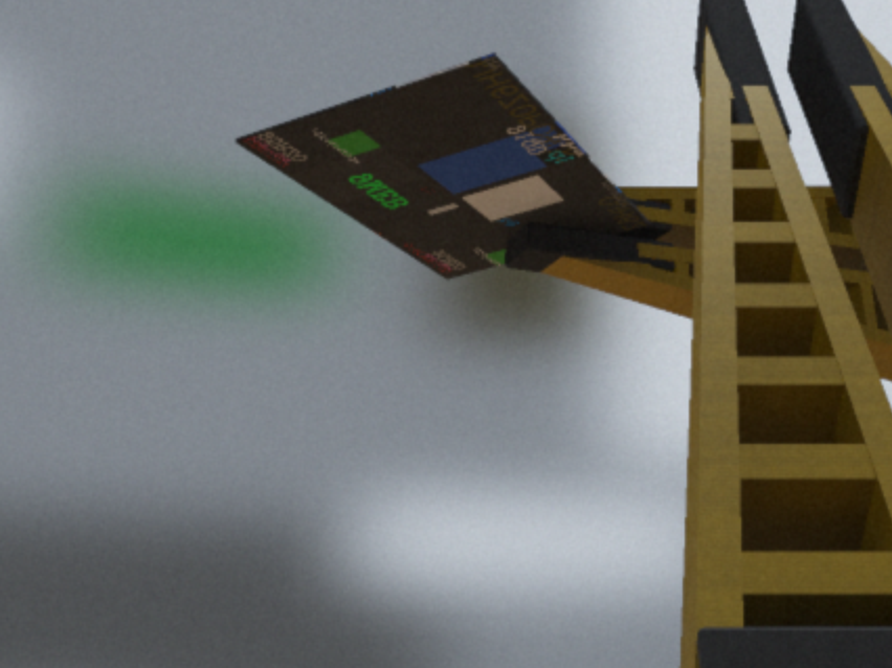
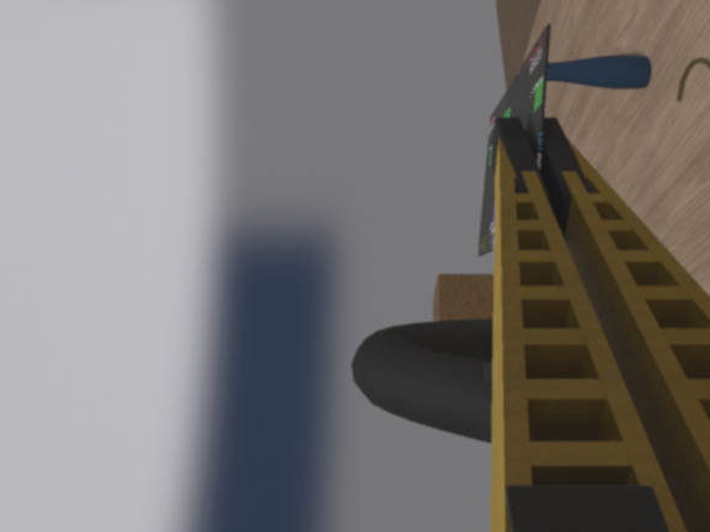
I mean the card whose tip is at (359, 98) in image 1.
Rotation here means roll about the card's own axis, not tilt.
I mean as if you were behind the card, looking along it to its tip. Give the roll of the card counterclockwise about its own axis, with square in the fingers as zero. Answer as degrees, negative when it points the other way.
-7
